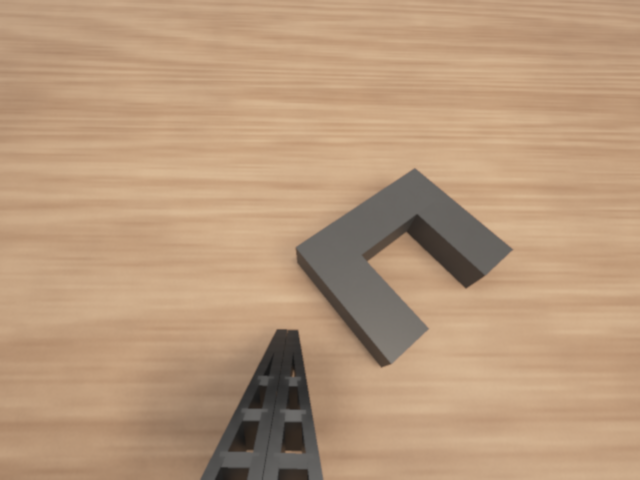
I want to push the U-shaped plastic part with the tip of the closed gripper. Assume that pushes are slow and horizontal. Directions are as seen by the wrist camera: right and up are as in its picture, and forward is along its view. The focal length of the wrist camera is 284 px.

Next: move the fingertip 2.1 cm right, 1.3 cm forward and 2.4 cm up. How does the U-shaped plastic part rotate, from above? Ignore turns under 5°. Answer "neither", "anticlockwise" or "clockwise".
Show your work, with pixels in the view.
The push goes from (287, 335) to (338, 270).
In the view, it goes mostly up.
The center of mass is at (393, 249).
The push's line passes left of the center of mass.
Pushing up, left of the center of mass, turns it clockwise.
Answer: clockwise

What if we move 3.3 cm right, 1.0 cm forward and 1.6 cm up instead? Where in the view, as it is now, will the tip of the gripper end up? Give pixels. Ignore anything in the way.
(368, 290)
